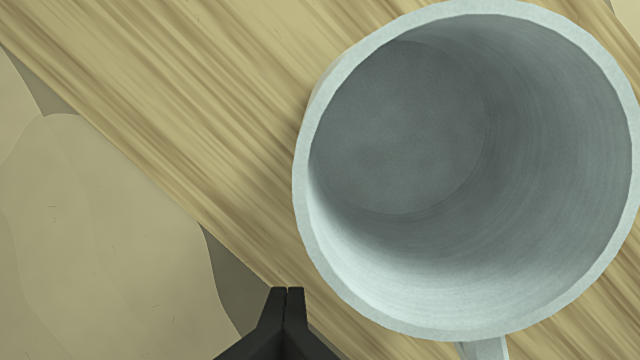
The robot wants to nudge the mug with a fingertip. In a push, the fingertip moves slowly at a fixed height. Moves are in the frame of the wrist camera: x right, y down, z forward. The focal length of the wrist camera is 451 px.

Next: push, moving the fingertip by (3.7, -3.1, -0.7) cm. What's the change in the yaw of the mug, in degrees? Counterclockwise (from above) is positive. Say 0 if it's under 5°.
0
